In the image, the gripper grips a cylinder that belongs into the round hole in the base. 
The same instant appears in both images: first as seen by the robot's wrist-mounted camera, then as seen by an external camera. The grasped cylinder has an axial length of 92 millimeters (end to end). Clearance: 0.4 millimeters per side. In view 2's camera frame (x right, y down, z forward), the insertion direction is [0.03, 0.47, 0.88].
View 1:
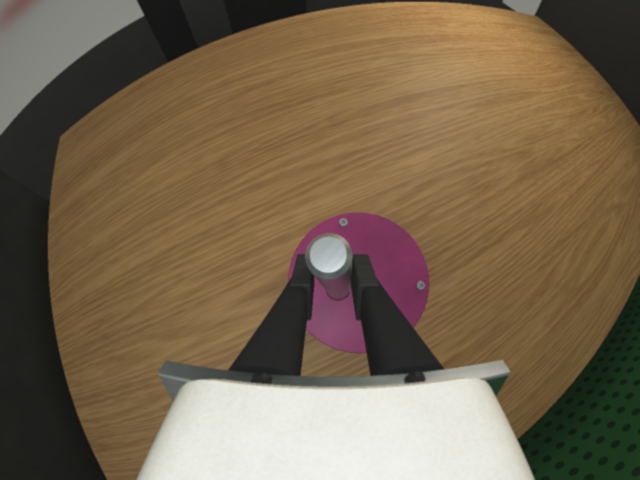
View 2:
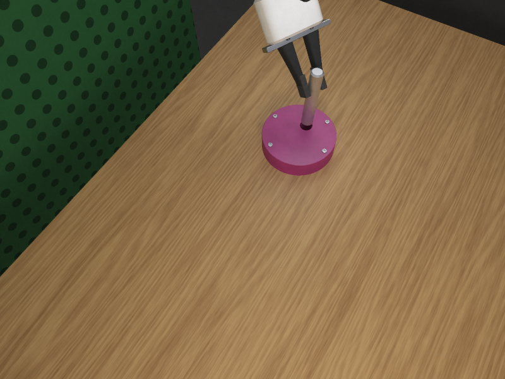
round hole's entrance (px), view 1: (337, 288)
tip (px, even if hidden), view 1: (338, 286)
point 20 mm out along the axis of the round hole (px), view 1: (339, 284)
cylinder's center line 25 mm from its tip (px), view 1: (336, 281)
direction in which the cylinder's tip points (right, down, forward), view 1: [0.13, 0.27, 0.95]
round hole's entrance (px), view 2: (306, 125)
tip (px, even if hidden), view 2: (306, 121)
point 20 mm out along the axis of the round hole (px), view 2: (307, 116)
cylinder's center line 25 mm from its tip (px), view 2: (309, 109)
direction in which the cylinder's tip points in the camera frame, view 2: [-0.04, 0.52, 0.85]
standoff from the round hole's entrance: 8.3 mm
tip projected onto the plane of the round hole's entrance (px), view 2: (306, 125)
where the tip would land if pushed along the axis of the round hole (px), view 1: (337, 288)
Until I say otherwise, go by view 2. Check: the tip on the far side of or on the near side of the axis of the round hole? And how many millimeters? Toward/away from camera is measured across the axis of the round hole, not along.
0.2 mm to the near side
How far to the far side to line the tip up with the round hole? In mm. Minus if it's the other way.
0.2
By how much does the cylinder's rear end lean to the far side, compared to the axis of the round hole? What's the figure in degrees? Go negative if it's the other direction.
4
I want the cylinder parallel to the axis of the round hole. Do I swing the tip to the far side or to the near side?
far side
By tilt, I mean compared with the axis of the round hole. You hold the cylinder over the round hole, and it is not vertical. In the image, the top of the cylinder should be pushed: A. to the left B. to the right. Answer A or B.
A
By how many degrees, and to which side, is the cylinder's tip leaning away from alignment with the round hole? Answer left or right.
3 degrees, left
